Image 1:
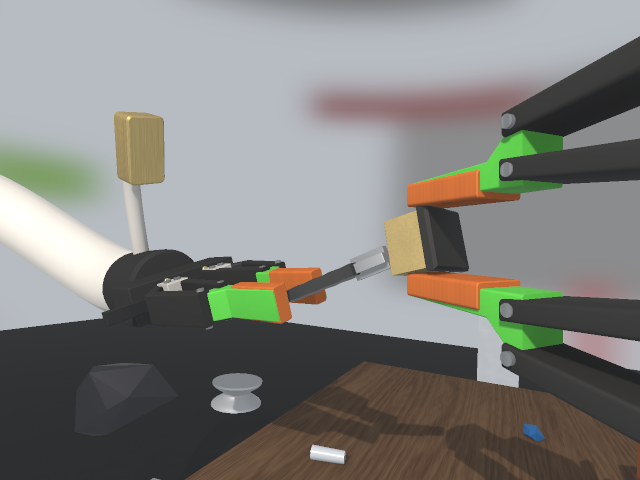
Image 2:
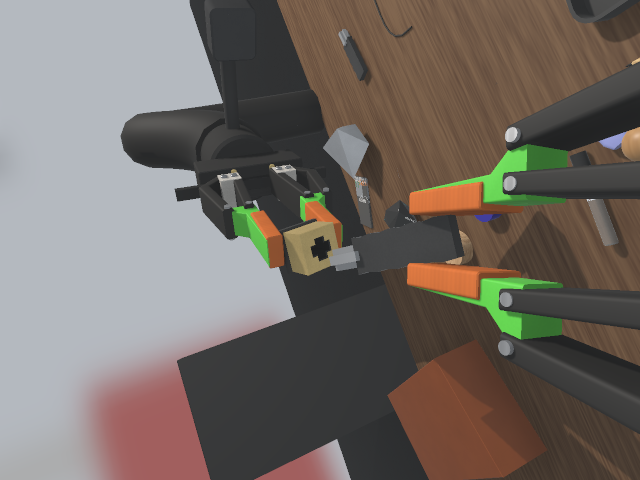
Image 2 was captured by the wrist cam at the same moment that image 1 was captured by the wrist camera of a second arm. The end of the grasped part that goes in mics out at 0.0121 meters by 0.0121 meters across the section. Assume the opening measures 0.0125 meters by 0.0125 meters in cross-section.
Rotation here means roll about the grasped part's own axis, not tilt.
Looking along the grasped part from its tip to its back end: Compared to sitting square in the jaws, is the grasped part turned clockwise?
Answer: yes

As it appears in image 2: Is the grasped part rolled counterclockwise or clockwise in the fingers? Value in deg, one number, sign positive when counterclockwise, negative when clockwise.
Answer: +7
